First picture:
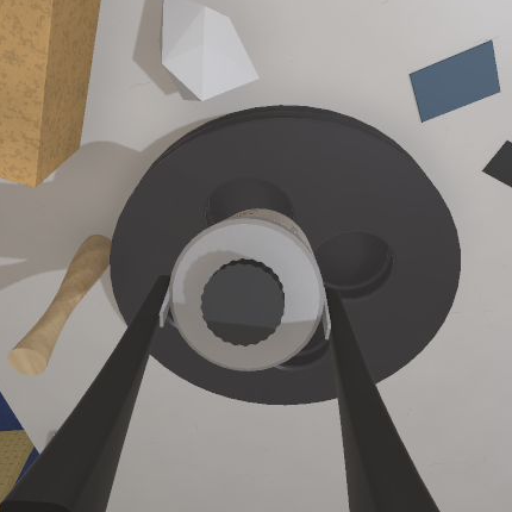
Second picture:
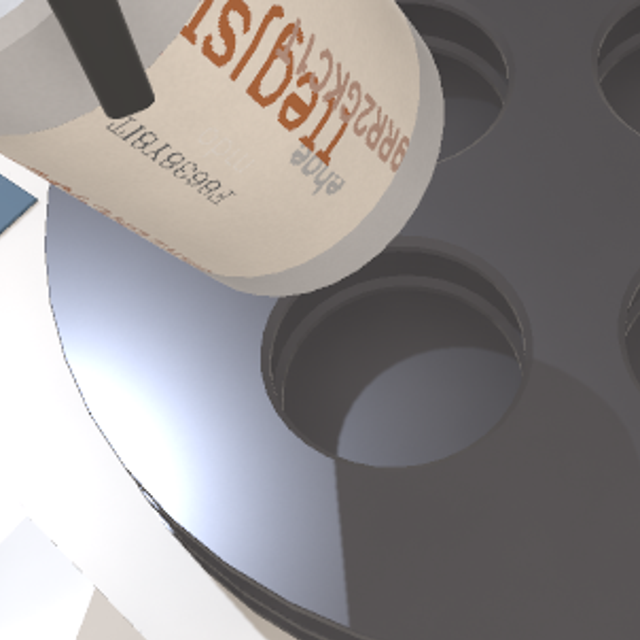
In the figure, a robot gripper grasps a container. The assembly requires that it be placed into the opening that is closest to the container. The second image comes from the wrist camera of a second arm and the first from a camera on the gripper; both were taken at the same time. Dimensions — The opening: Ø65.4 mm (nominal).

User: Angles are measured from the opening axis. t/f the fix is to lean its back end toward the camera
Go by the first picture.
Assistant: false

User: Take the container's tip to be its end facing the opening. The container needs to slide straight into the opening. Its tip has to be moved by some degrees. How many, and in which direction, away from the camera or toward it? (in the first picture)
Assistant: 24 degrees, toward the camera.

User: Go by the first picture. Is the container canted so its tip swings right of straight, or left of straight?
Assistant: Right

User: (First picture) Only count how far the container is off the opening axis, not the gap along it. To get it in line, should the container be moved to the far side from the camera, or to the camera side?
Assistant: To the far side from the camera, 11 mm.

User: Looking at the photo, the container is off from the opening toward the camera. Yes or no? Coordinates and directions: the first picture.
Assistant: Yes
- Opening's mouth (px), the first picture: (249, 219)
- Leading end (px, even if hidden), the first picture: (259, 261)
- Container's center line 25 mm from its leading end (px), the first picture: (256, 268)
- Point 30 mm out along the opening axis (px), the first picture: (246, 241)
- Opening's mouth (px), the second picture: (396, 347)
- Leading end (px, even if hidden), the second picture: (302, 147)
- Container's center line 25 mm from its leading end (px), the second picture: (232, 84)
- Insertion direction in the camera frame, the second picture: [0.02, 0.40, 0.92]
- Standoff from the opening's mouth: 69 mm
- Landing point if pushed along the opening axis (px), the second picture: (344, 335)
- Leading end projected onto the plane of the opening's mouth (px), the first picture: (262, 208)

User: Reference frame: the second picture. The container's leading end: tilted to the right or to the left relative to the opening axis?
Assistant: Right

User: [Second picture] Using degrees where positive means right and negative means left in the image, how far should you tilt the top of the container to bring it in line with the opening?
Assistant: 22°

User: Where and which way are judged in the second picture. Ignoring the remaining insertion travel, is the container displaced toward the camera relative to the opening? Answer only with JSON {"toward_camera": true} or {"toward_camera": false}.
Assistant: {"toward_camera": false}

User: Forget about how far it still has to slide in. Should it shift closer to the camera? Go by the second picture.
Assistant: Yes
